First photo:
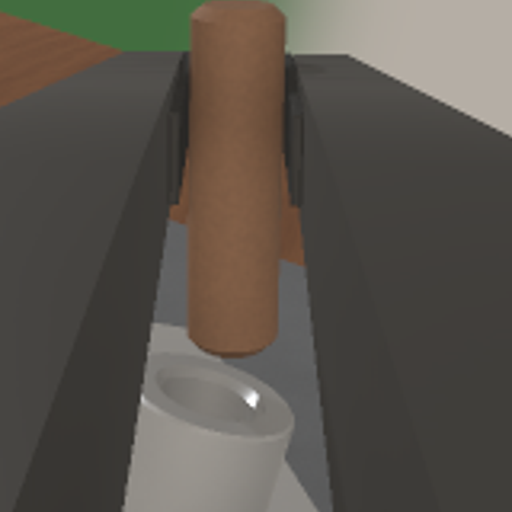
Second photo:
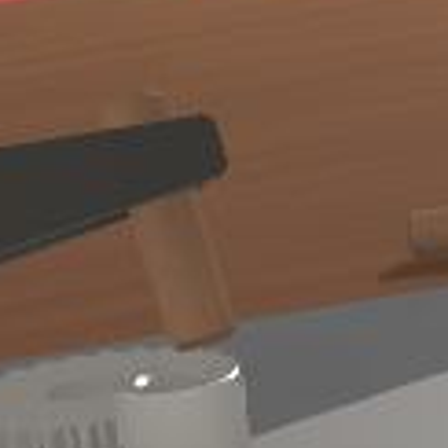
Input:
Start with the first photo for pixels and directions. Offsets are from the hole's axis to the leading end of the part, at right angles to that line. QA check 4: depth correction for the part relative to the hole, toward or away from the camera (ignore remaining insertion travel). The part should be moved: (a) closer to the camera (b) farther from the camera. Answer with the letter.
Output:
a
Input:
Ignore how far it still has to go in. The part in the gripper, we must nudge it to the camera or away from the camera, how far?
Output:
To the camera, 5 mm.
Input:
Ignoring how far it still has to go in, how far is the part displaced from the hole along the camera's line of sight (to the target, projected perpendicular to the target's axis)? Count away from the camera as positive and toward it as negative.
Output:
+5 mm
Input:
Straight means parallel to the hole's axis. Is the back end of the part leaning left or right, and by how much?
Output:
Left, 15.1°
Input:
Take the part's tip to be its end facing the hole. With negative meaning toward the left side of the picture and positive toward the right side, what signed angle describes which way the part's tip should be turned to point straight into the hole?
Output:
-15.1°
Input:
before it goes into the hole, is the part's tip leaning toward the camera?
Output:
no
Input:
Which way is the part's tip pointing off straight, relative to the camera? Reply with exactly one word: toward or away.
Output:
away
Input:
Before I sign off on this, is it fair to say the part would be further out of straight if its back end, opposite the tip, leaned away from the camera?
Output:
No
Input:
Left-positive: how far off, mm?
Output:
-1 mm
